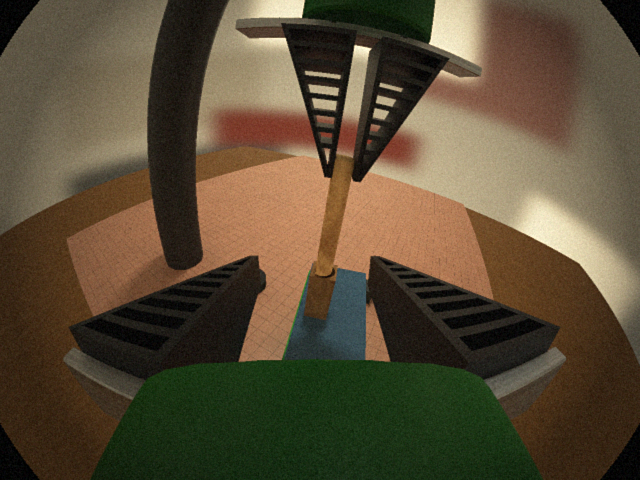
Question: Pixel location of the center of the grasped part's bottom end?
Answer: [321, 270]
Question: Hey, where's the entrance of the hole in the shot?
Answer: [324, 270]
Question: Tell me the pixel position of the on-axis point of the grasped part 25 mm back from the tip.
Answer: [326, 241]
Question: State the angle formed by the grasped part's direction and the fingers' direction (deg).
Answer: 2
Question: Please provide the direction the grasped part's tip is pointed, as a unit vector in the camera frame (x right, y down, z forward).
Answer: [-0.14, 0.83, 0.53]
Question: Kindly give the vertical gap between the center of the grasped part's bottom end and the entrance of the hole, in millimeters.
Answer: 2.3
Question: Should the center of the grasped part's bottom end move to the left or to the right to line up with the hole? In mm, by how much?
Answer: 2.0 mm right
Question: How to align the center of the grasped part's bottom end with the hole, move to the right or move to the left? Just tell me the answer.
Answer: Right
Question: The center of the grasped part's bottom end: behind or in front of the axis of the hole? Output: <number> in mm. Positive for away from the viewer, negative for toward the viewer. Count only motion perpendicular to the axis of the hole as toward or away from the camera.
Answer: -3.2
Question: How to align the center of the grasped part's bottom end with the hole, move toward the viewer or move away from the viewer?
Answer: Away
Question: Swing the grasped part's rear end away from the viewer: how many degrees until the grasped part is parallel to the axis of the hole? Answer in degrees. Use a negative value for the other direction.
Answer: 1
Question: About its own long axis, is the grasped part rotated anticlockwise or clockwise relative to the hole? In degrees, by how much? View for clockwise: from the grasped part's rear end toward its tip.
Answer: 8° anticlockwise
